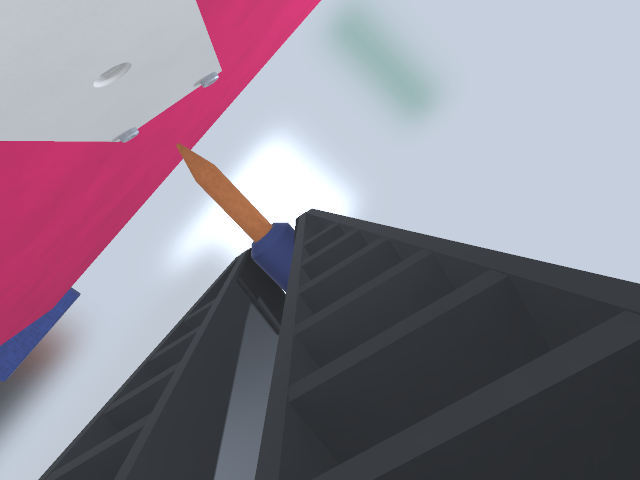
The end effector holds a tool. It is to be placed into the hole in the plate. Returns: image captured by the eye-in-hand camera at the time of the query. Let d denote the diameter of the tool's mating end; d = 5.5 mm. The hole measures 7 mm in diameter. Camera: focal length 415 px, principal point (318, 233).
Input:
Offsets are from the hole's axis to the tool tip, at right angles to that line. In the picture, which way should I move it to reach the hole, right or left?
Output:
left

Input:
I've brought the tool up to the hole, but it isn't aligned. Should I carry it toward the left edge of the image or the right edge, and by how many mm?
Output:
The left edge, 2.1 mm

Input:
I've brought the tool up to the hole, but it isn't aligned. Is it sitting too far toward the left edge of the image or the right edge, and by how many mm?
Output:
The right edge, 2.1 mm

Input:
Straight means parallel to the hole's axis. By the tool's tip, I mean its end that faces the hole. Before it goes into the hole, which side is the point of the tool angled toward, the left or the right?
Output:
It's angled toward the left.

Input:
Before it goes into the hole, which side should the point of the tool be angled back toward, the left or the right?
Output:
It should be angled back toward the right.

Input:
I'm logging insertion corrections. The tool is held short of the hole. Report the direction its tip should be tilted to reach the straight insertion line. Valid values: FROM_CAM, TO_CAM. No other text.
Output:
TO_CAM

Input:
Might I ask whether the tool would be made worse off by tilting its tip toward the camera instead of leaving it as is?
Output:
No

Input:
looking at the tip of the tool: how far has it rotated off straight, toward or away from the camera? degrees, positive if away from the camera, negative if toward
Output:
+3°

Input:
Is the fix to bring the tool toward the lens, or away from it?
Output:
Toward the lens, 1.7 mm.
